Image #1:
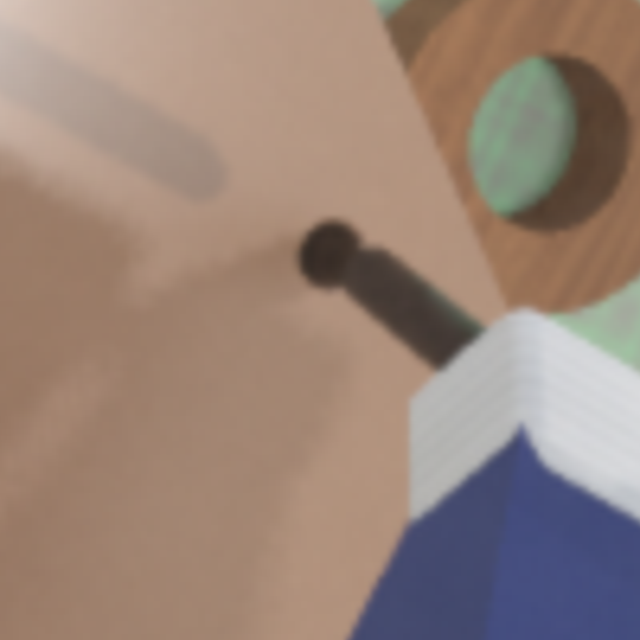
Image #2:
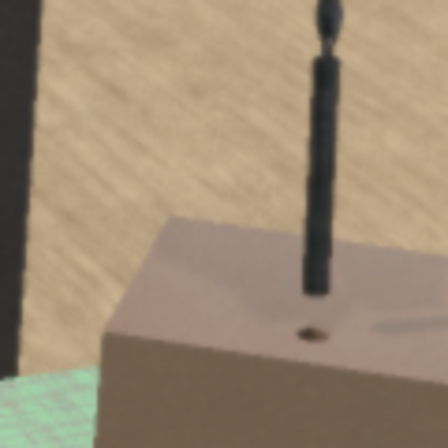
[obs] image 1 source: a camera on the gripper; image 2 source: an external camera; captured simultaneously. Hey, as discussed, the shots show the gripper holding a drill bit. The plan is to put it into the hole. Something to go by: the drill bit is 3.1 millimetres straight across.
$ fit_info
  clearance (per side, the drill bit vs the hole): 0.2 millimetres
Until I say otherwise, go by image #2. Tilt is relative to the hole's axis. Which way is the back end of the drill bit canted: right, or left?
It's canted left.
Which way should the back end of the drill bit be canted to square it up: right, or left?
It should be canted right.
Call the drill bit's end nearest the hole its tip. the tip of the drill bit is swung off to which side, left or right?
right
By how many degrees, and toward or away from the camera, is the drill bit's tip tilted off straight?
6.8 degrees, toward the camera.
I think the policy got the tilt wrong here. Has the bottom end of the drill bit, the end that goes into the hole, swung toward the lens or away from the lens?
toward
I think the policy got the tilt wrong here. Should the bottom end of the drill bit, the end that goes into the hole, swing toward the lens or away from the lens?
away
